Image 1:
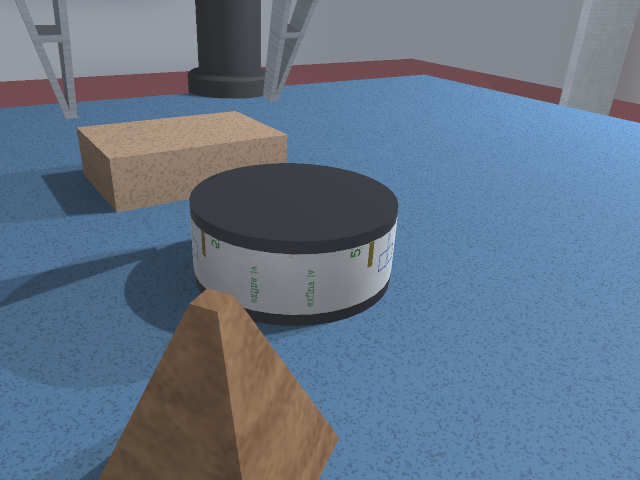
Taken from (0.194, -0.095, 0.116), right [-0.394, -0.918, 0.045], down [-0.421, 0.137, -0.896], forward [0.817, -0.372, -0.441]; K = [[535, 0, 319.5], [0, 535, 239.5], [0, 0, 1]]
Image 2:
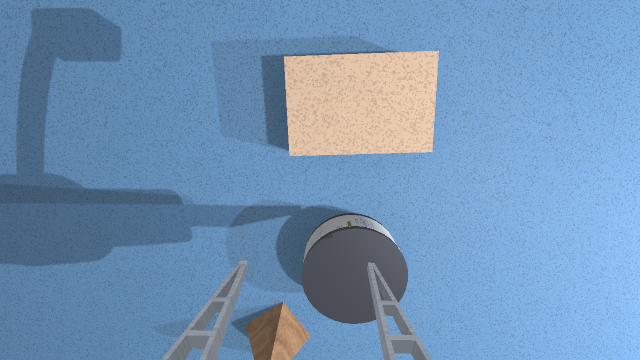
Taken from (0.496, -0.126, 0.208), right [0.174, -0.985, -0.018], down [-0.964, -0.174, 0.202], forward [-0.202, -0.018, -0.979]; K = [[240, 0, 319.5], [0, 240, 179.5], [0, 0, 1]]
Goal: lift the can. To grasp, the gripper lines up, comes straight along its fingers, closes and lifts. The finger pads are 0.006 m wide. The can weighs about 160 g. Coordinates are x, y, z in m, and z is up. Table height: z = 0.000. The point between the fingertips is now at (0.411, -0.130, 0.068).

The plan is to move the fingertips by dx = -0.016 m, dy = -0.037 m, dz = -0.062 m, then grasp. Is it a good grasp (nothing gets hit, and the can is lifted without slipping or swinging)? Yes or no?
No

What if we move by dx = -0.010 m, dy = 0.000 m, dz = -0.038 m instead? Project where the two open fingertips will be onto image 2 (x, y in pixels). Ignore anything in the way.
(260, 249) and (356, 251)

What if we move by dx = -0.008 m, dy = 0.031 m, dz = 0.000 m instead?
(198, 267) and (317, 269)
